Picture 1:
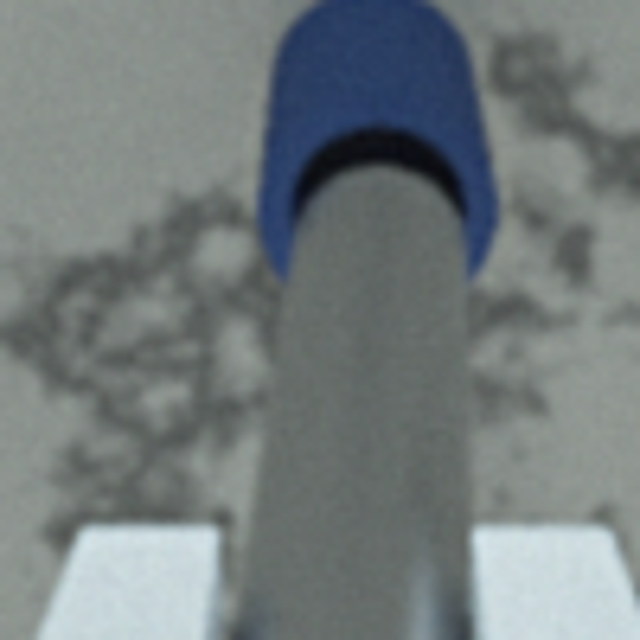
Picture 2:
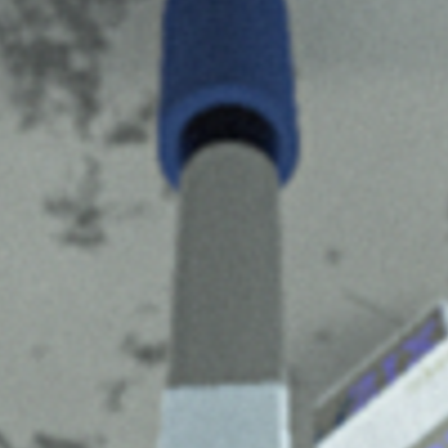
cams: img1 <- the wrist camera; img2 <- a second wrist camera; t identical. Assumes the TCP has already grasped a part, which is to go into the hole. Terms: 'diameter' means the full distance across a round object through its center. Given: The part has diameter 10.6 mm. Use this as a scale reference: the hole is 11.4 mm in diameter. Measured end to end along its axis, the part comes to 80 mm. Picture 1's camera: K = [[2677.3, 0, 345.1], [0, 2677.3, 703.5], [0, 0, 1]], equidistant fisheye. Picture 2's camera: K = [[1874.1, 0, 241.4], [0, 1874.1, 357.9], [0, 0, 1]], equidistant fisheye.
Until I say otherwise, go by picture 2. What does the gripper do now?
It's lined up and straight, so push it straight in.

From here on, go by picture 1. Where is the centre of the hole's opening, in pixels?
(377, 210)

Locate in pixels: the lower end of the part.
(379, 249)

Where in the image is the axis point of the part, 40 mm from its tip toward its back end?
(361, 514)

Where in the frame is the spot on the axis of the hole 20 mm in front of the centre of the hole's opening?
(381, 309)

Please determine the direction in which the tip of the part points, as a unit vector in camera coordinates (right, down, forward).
[0.03, -0.47, 0.88]

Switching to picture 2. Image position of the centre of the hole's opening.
(228, 149)

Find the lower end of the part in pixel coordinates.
(229, 188)

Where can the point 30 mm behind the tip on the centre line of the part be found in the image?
(226, 345)

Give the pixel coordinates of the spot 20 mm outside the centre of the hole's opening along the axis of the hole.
(230, 246)

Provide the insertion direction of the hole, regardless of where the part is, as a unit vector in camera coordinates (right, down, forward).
[-0.02, -0.58, 0.82]

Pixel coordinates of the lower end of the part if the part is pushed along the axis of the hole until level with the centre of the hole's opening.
(228, 149)

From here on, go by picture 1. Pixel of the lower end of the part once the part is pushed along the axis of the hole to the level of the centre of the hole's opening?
(377, 210)
